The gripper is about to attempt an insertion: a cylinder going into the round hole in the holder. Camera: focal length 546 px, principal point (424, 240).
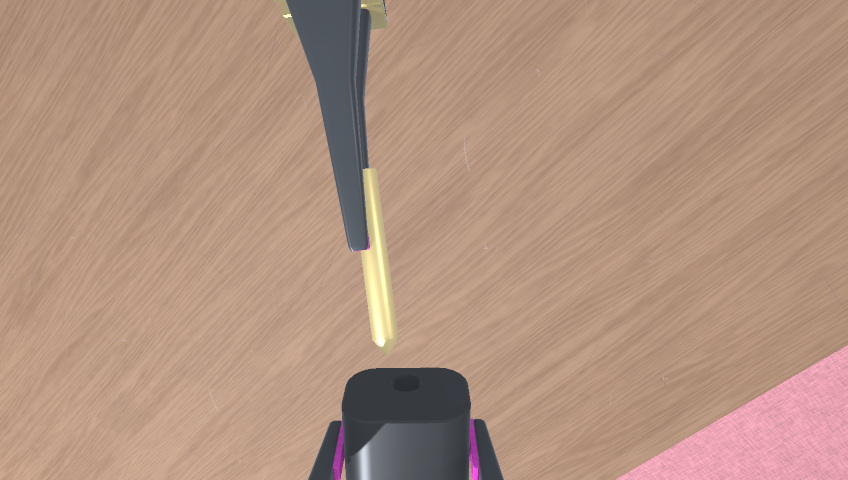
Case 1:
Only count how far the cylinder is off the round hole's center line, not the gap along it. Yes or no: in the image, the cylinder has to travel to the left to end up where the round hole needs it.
No

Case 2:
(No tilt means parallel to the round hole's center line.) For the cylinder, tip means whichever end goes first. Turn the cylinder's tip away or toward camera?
away

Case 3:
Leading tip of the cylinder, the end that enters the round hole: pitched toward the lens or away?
Toward the lens

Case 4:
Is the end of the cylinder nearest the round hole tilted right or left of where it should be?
right

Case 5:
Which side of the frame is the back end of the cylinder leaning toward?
Left

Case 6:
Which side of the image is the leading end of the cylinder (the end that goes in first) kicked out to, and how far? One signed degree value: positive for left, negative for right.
-6.2°
